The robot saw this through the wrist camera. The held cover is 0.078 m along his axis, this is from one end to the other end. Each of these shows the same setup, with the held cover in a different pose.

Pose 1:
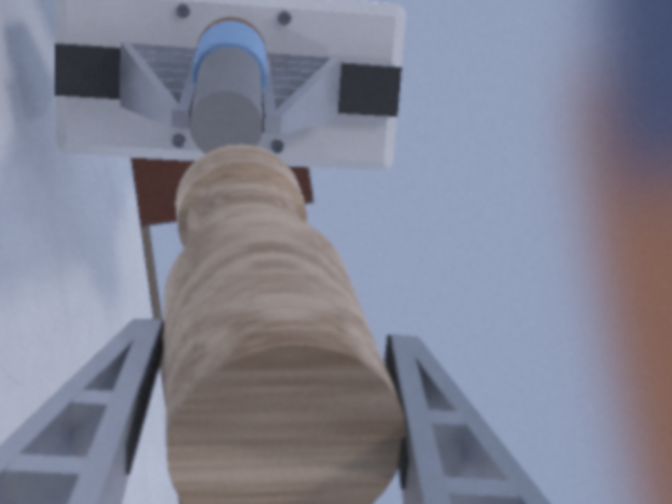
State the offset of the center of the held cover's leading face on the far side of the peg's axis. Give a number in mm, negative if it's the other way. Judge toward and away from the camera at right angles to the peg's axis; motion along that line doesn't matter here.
1.4
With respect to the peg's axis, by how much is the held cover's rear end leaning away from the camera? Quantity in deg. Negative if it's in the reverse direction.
0.3
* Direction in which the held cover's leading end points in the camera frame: [-0.18, -0.42, 0.89]
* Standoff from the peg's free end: 43.2 mm

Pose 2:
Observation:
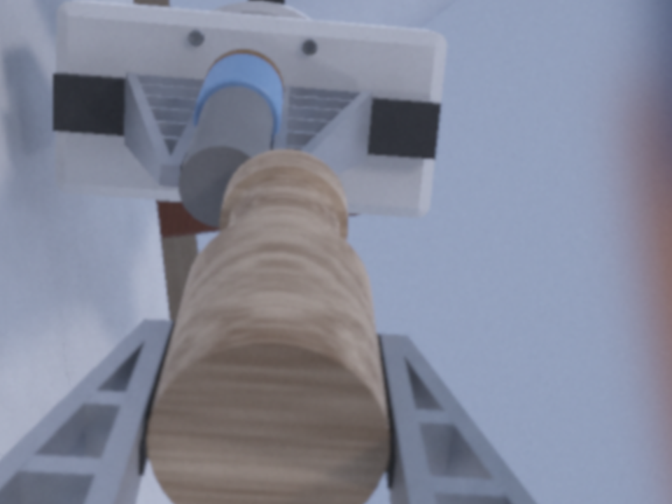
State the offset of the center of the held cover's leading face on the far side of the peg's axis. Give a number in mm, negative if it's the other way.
1.2
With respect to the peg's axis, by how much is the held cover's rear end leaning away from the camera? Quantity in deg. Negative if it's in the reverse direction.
0.0
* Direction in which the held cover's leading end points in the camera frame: [-0.03, -0.41, 0.91]
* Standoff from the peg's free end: 2.5 mm

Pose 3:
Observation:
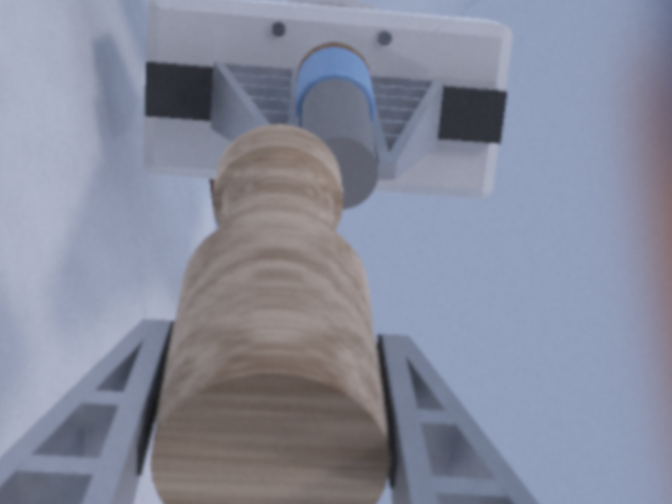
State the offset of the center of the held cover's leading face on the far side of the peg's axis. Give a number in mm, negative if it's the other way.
-6.9
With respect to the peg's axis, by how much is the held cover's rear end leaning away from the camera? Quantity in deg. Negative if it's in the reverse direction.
4.7
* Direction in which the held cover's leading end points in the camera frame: [-0.05, -0.51, 0.86]
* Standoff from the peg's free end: 22.2 mm

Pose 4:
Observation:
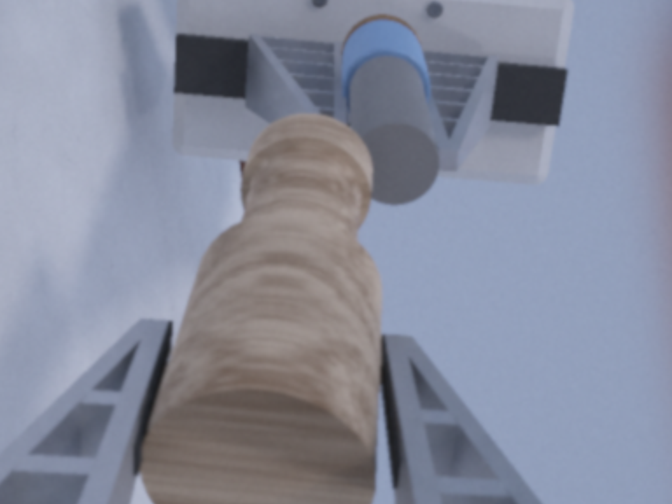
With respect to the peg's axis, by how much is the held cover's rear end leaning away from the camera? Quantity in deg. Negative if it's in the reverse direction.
6.0
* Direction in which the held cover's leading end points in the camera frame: [0.05, -0.55, 0.83]
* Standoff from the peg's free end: 1.5 mm

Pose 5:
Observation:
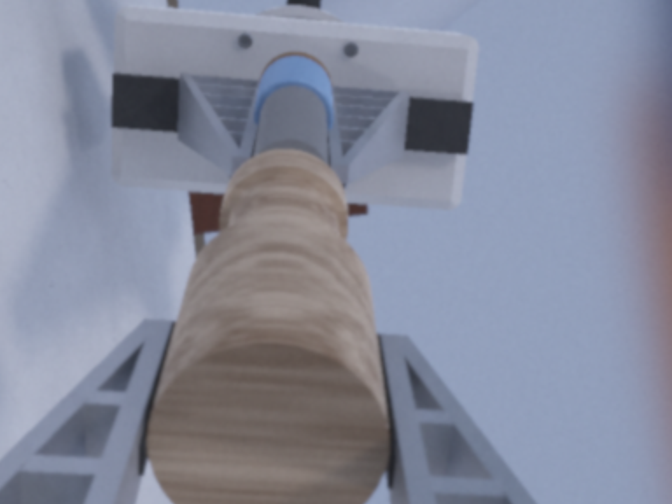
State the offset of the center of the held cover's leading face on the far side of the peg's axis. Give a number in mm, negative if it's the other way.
-1.9
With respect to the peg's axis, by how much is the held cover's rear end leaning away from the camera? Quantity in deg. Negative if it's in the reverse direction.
0.0
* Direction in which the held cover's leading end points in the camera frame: [-0.03, -0.41, 0.91]
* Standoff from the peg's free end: 22.3 mm
